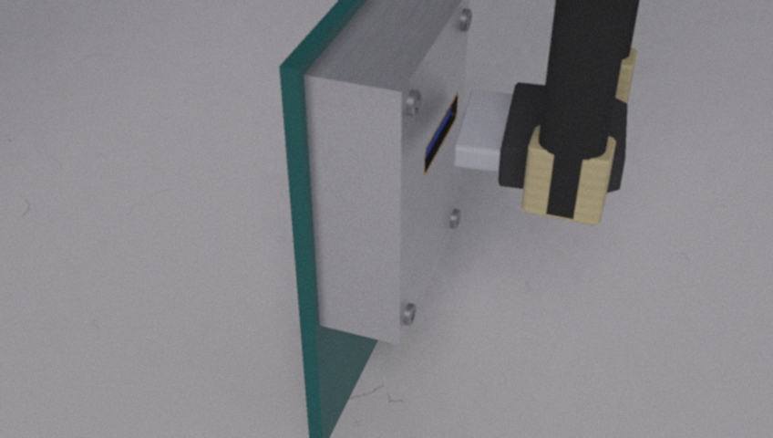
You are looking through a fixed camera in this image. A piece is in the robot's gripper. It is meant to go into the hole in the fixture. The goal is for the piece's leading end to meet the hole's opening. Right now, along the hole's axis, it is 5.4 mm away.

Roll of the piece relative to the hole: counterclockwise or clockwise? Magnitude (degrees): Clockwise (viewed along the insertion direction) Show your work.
Across its leading end, its midline runs from (462, 137) to (463, 115)
Matched to the hole, that would run from (462, 137) to (463, 115)
So it's rolled about 0°
Answer: 0 degrees
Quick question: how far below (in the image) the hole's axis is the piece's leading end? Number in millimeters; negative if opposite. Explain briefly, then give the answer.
Leading end at (463, 126), hole at (441, 132)
Gap along the axis ≈ 5.4 mm
Pushed straight in, it lands at (441, 122)
Its miss has a component of 9.4 px toward the top of the picture
Scale that way ≈ 4.23 px/mm
Offset = 9.4 / 4.23 = 2.2 mm
Answer: -2.2
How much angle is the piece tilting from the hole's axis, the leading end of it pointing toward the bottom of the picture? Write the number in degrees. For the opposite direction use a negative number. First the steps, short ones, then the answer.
Leading end at (463, 126)
30 mm back along its center line: (592, 141)
If it were straight, that would be at (590, 150)
The difference has a component of 8.6 px toward the top of the picture
At about 4.41 px/mm, that's 8.6 / 4.41 = 2.0 mm
Its back end leans asin(2.0 / 30) = 4° that way, so its leading end points toward the bottom of the picture
Answer: 4
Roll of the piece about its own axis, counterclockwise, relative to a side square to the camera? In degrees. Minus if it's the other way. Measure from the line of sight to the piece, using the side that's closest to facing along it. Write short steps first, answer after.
Across its leading end, its midline runs from (462, 137) to (463, 115)
Square to the camera, that would run from (461, 139) to (464, 113)
So it's rolled about 32° counterclockwise
Answer: 32
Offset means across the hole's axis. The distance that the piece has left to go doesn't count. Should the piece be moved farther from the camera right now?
Yes
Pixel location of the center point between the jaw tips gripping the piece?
(577, 155)
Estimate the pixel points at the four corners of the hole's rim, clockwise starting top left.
(457, 92), (456, 116), (424, 175), (424, 150)
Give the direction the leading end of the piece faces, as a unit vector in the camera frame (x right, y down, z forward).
[-0.98, -0.13, 0.17]
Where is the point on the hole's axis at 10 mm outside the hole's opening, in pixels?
(482, 140)
